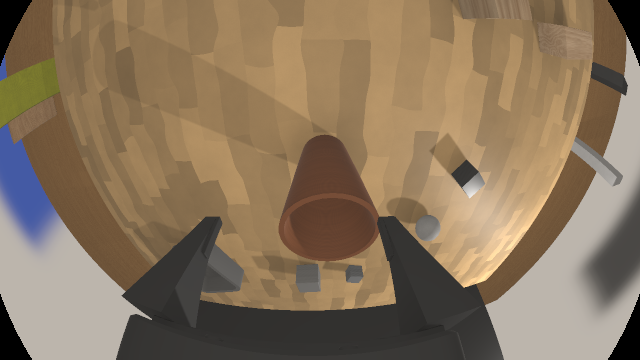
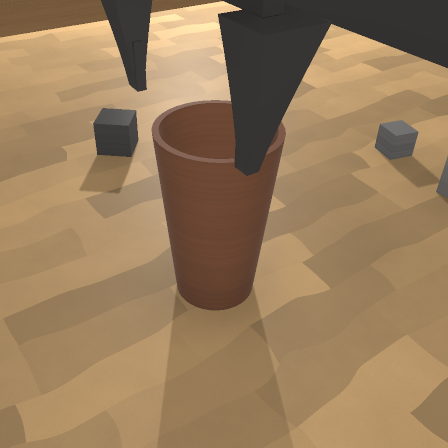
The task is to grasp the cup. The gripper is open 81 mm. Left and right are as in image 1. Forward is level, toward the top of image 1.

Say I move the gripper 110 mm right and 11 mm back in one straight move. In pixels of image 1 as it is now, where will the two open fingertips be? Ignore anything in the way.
(421, 229) and (508, 217)

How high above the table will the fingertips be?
125 mm

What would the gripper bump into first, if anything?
Nothing

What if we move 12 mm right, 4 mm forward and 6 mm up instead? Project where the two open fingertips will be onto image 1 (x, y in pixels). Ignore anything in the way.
(238, 224) and (405, 222)

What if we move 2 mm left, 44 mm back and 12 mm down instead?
(243, 251) and (358, 252)

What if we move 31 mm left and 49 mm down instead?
(207, 170) and (316, 168)

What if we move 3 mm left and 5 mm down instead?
(219, 212) and (369, 212)
